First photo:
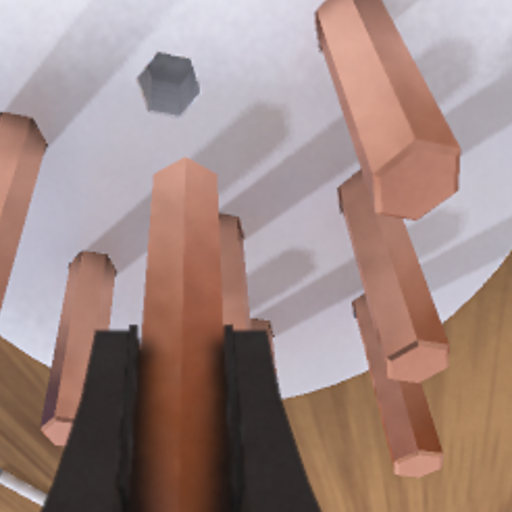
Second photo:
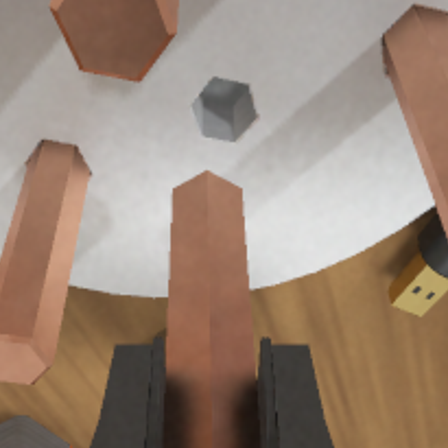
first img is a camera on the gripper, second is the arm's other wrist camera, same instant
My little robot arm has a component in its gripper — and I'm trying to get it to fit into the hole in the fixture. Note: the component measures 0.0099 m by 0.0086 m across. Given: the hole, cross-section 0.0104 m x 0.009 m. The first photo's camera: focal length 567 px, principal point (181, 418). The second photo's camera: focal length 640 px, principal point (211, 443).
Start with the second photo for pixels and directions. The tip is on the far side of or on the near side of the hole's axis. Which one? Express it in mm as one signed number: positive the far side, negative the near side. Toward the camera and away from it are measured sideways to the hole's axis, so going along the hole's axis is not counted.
-2
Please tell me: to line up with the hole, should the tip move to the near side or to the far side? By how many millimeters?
2 mm to the far side
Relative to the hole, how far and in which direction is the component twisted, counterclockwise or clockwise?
It's twisted 19° clockwise.
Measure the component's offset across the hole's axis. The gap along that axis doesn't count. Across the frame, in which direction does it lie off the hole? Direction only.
left
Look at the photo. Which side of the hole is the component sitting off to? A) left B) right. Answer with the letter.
A
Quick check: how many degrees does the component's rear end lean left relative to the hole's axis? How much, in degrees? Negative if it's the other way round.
-1
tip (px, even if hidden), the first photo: (185, 188)
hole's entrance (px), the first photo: (169, 86)
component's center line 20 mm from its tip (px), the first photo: (183, 286)
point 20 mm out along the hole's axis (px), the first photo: (166, 151)
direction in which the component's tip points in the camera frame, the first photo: [0.01, -0.81, 0.58]
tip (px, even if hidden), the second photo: (207, 203)
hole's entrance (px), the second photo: (224, 112)
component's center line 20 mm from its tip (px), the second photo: (209, 312)
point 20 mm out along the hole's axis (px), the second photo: (227, 187)
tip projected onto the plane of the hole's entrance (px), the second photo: (207, 100)
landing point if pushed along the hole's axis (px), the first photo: (185, 97)
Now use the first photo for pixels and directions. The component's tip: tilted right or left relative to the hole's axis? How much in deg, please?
1° right
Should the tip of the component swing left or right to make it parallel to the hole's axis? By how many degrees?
1° left
